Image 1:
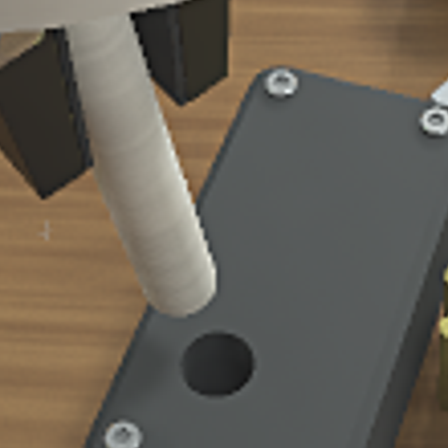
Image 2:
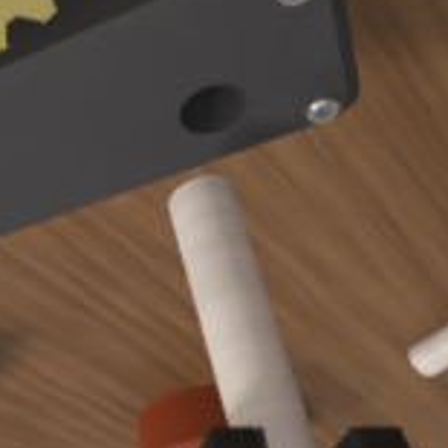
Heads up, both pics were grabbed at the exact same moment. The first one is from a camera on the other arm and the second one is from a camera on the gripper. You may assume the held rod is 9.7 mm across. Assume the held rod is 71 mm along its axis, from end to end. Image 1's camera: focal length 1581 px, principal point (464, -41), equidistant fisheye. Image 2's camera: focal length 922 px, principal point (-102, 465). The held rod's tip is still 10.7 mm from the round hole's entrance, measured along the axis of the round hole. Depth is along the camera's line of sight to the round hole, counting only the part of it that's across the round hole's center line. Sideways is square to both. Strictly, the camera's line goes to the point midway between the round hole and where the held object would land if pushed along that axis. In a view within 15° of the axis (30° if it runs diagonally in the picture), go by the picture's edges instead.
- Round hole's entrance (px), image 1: (217, 364)
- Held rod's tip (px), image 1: (179, 282)
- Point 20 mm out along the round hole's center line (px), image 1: (200, 286)
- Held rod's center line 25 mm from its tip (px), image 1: (141, 183)
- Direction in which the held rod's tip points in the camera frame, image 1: [0.03, 0.62, 0.78]
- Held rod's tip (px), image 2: (200, 198)
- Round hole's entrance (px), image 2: (212, 110)
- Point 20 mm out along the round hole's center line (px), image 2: (232, 213)
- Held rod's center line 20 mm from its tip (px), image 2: (231, 303)
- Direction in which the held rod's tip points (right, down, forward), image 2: [-0.09, -0.90, 0.43]
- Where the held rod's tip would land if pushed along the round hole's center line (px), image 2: (191, 145)
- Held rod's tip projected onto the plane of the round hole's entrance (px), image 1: (189, 323)
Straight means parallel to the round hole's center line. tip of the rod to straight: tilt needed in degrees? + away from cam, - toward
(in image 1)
-3.2°
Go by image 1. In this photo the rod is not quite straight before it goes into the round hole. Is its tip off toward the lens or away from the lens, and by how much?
Away from the lens, 3.2°
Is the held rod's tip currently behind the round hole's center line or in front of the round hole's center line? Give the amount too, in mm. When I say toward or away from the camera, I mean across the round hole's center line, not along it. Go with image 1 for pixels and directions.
7 mm behind
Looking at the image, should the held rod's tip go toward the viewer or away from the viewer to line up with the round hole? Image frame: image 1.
Toward
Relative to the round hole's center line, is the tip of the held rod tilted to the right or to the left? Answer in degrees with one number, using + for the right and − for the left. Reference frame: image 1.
4.0
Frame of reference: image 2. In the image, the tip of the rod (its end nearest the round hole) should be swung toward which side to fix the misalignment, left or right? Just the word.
right
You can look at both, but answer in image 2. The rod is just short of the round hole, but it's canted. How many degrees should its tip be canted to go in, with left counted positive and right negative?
-5.0°
